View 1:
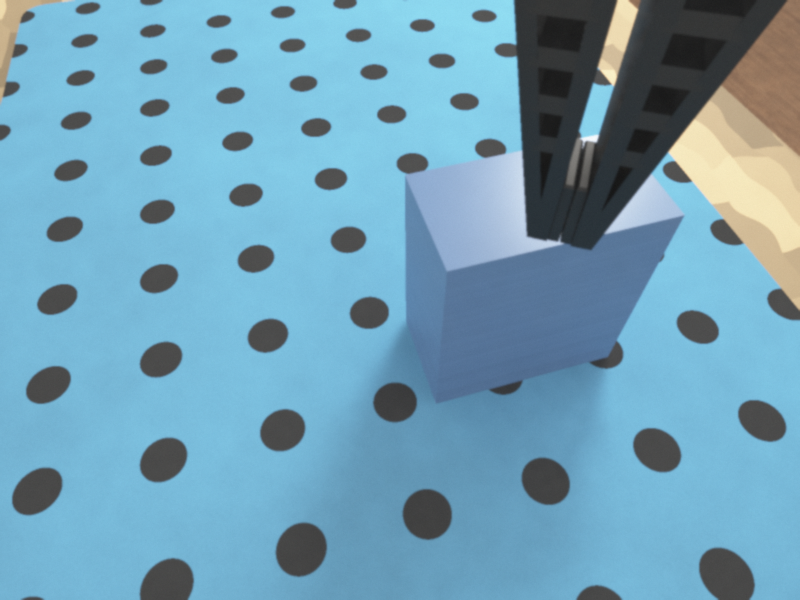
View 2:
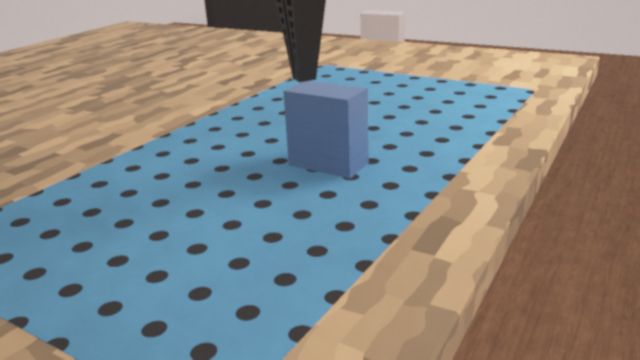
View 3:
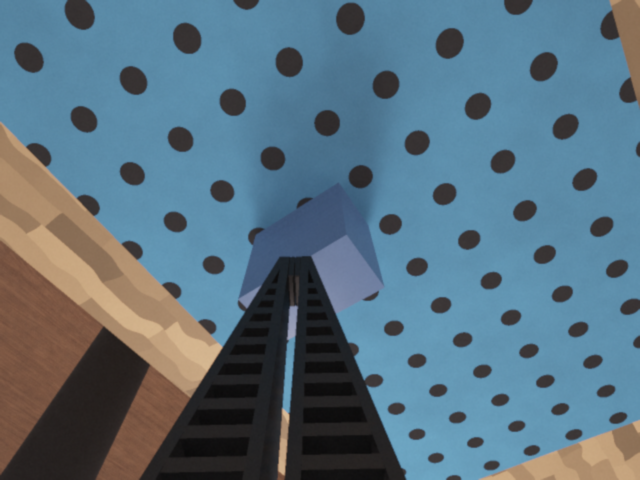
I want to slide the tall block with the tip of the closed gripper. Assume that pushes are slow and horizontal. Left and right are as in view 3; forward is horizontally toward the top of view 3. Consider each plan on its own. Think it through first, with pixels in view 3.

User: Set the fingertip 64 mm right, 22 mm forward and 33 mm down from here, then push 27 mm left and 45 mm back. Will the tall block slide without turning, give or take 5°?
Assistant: Center of mass: (311, 257)
Path: (430, 195) to (369, 275)
Looking along the push, its line passes 27 mm left of the center of mass.
Pushing on the left turns it clockwise.
Answer: No

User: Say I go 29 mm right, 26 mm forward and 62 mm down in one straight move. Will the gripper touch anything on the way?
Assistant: Path of the gripper's tip: (296, 271) to (353, 169)
Height above the table: 83 mm to 22 mm
After 16 mm, a finger hits the tall block at (312, 254).
Answer: Yes
